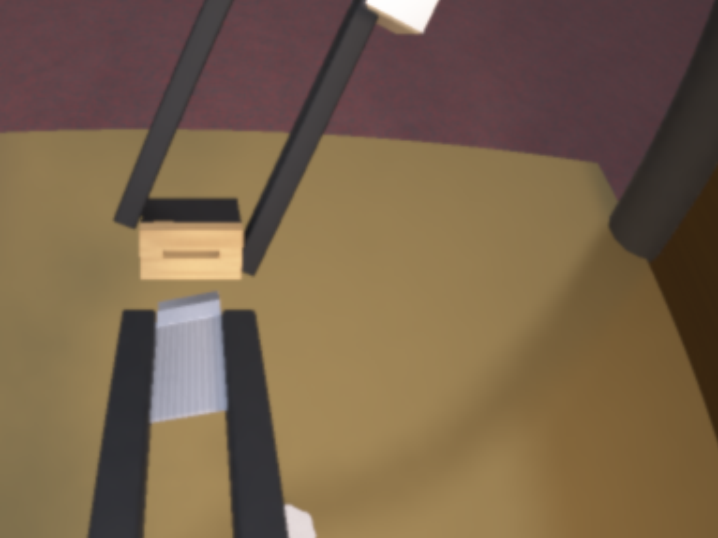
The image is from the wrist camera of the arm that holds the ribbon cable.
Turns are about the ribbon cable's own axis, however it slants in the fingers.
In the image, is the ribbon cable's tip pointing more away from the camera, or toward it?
Away

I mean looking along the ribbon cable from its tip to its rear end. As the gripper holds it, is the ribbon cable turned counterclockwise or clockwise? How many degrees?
13.0° clockwise

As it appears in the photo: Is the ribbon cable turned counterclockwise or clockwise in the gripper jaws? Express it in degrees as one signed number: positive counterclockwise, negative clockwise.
13.0

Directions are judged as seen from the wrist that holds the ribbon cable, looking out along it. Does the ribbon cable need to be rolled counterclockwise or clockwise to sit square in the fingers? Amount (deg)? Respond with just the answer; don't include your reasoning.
13.0° clockwise

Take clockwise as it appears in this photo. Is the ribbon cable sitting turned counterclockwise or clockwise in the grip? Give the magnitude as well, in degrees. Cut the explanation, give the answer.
13.0° counterclockwise
